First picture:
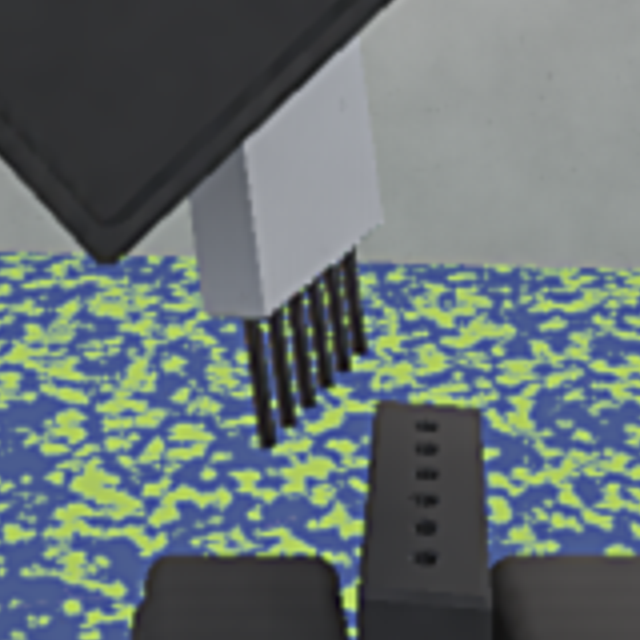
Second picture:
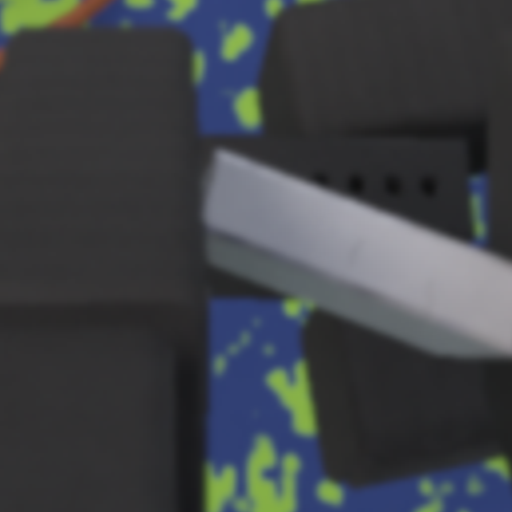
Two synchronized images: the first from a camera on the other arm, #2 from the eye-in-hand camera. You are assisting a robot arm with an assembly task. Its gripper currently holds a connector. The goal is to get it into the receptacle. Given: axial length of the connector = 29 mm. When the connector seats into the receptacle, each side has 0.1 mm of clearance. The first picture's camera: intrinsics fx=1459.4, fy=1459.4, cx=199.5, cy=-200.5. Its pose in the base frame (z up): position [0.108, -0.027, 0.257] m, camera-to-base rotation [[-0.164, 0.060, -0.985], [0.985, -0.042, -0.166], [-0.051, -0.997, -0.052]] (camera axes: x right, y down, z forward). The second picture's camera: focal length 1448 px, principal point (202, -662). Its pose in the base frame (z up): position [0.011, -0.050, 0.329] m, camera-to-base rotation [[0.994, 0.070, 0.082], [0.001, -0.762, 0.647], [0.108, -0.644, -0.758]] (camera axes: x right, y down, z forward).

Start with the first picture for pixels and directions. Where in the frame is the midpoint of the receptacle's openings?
(425, 485)
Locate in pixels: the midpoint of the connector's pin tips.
(317, 396)
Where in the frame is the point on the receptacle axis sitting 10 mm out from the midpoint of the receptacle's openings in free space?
(425, 298)
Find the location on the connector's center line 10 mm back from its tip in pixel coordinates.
(293, 213)
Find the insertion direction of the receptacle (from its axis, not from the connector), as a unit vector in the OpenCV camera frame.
[0.01, 1.00, 0.07]
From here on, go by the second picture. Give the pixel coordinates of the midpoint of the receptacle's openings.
(339, 184)
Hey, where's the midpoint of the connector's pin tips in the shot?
(305, 274)
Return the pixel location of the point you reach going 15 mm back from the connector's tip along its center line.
(331, 263)
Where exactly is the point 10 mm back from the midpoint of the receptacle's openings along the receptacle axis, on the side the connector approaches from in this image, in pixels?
(368, 146)
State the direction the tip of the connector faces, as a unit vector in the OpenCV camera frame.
[-0.04, 0.58, 0.82]
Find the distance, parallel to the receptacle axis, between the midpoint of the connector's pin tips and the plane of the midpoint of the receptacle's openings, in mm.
2.8 mm
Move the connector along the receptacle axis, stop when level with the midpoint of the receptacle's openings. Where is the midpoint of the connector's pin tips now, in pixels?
(298, 283)
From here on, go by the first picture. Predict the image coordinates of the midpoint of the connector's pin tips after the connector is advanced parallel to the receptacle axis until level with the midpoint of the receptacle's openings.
(317, 446)
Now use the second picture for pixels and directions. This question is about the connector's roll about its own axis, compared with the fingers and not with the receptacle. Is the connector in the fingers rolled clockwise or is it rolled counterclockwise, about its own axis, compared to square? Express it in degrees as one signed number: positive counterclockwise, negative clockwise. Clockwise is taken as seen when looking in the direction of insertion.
-19.0
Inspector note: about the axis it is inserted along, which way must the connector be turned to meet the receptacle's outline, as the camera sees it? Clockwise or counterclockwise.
counterclockwise
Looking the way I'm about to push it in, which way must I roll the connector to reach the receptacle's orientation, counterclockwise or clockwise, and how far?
Counterclockwise, 18.3°.
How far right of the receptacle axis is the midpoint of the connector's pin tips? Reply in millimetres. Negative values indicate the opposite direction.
-3.2
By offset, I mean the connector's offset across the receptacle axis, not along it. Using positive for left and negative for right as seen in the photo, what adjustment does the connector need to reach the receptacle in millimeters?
-3.2 mm
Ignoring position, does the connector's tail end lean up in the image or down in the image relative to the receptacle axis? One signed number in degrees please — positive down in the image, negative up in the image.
7.6
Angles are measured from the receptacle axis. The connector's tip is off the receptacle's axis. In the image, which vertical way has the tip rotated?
Up
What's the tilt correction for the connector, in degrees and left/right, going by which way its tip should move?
4.4° left
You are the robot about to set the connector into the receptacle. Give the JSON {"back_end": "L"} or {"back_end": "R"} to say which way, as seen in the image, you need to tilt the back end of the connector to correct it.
{"back_end": "R"}
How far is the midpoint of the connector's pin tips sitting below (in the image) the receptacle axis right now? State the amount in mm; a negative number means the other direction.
5.9
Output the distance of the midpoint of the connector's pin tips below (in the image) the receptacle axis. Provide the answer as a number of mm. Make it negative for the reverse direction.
5.9
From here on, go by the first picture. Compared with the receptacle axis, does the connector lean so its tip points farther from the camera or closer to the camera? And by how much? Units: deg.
4.9° closer
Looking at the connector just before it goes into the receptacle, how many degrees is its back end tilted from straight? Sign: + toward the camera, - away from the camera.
-4.9°
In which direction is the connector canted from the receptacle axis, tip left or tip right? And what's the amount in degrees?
7.3° right
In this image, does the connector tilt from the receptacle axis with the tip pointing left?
No
